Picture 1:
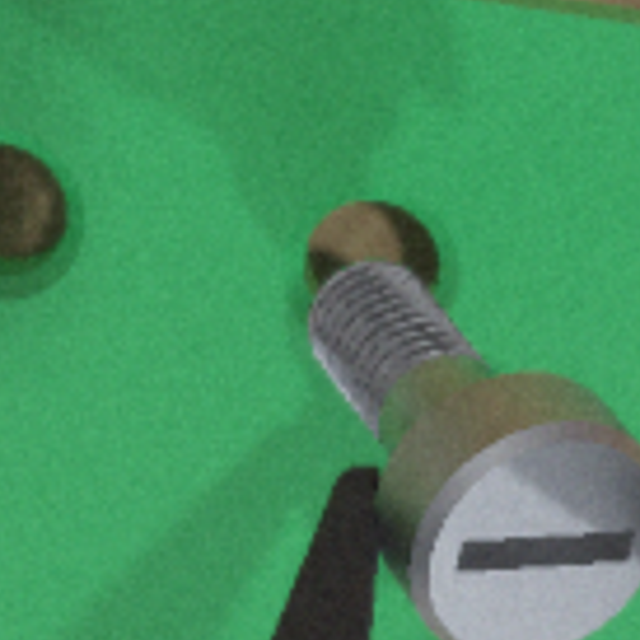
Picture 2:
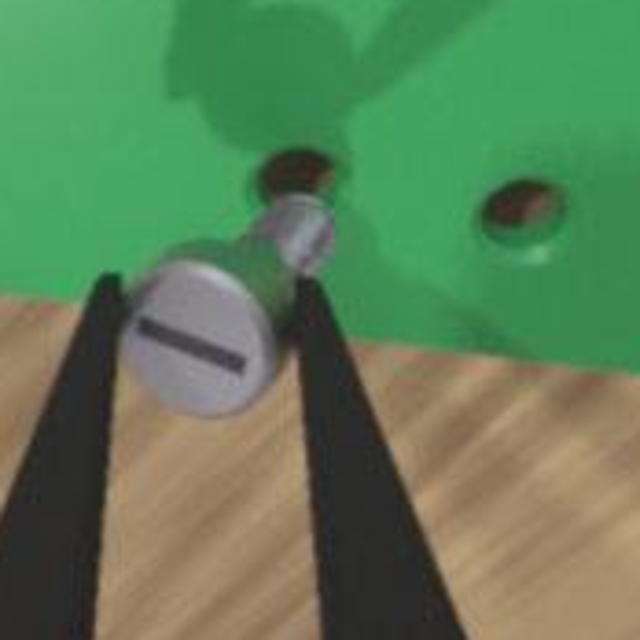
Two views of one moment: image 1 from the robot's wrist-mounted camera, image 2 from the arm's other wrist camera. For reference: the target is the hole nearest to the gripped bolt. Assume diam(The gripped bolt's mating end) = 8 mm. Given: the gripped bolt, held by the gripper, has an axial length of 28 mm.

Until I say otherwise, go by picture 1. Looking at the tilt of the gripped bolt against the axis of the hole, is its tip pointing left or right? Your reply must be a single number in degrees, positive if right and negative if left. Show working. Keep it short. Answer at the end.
Tip at (364, 314)
20 mm back along its center line: (490, 478)
If it were straight, that would be at (346, 426)
The difference has a component of 151.5 px right
At about 18.09 px/mm, that's 151.5 / 18.09 = 8.4 mm
Its tail end leans asin(8.4 / 20) = 25° that way, so its tip points left
=> -25
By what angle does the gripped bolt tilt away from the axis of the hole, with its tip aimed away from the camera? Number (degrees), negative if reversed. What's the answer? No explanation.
-8
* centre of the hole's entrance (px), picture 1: (370, 272)
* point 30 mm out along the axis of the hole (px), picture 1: (344, 436)
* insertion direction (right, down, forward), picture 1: [0.02, -0.39, 0.92]
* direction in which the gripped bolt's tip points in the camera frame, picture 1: [-0.38, -0.53, 0.76]
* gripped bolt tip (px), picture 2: (302, 229)
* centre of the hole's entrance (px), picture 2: (299, 191)
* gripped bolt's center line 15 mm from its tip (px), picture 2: (246, 288)
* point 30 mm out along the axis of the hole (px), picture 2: (312, 378)
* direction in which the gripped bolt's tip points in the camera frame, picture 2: [0.41, -0.41, 0.81]
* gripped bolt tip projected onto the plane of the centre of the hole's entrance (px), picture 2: (299, 188)
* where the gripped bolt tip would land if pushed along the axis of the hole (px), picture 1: (370, 278)
